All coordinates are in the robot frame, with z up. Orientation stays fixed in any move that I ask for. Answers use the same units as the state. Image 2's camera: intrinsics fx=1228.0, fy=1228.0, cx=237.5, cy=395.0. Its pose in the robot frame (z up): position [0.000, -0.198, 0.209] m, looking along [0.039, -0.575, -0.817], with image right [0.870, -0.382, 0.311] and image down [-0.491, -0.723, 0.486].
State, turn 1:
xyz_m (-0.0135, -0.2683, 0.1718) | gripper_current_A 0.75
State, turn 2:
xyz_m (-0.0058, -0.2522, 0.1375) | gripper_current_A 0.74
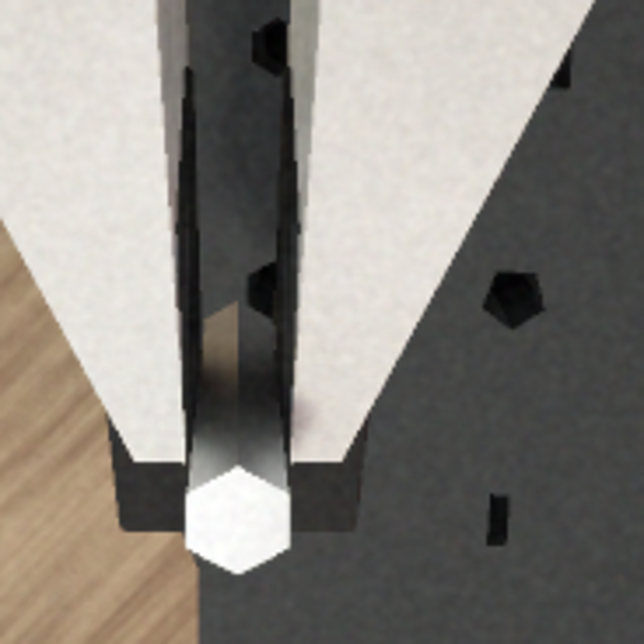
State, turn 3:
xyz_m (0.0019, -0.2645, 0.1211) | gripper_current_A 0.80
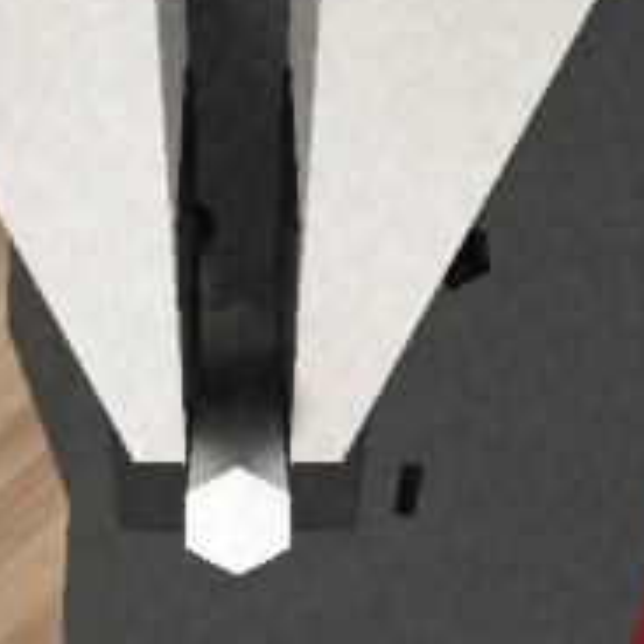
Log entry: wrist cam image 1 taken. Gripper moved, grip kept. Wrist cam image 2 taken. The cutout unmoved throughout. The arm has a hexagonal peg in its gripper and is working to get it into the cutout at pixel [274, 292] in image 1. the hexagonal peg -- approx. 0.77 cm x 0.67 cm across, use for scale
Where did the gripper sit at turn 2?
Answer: (-0.0058, -0.2522, 0.1375)
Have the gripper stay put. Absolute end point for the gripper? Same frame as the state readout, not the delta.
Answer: (0.0019, -0.2645, 0.1211)
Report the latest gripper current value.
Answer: 0.80 A
